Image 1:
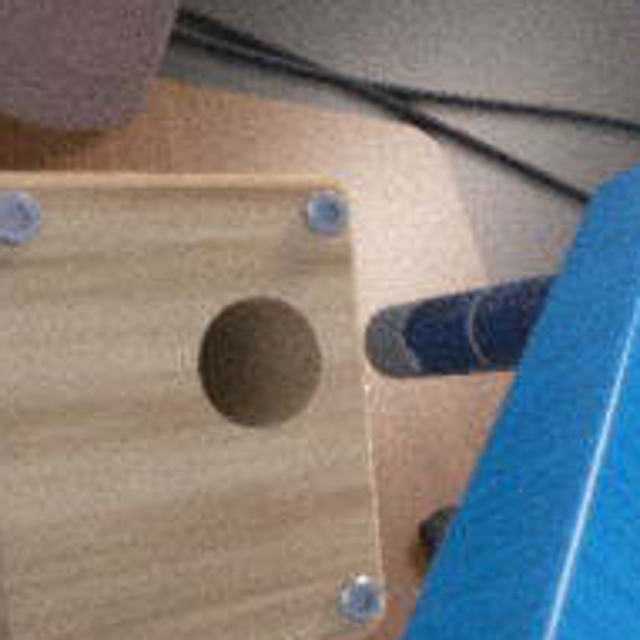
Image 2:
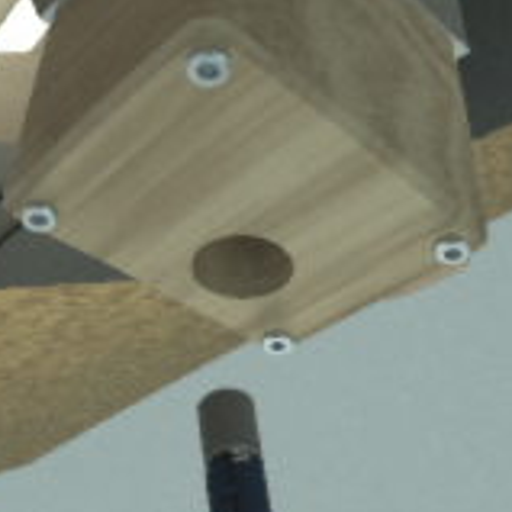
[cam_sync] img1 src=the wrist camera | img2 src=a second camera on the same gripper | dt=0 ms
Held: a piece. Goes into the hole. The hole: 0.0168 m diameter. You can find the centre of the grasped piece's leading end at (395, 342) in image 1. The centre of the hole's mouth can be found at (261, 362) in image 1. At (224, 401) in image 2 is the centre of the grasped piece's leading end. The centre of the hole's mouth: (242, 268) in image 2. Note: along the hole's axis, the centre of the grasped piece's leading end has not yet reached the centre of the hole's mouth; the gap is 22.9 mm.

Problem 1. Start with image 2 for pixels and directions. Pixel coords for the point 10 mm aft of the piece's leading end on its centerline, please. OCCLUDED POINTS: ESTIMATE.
(232, 455)

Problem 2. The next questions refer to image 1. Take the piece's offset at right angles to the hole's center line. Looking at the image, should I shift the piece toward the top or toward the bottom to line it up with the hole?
Shift it toward the bottom of the image.

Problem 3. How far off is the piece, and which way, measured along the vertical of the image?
1.5 mm toward the top

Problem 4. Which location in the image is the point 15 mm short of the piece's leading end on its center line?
(452, 334)

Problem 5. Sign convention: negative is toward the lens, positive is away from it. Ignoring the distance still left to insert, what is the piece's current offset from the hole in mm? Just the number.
4.5

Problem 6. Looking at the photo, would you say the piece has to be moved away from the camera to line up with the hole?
No

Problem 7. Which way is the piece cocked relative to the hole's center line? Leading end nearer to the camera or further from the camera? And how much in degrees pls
10° further

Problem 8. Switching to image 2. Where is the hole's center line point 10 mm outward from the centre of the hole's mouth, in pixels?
(240, 317)

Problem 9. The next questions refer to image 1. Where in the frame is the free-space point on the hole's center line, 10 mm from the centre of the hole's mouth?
(303, 360)

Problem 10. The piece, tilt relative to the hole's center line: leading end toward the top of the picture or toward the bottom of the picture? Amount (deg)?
2° down

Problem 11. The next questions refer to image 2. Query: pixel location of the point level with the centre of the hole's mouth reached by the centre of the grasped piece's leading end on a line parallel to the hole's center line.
(229, 283)

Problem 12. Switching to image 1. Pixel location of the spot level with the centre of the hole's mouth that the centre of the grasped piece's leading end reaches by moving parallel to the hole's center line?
(293, 349)

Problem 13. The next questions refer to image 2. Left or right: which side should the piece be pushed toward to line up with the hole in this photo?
right

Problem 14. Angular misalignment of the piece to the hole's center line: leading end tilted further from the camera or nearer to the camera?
further

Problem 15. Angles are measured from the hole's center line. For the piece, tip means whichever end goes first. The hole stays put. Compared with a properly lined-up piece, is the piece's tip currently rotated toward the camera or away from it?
The tip is rotated 6° away from the camera.
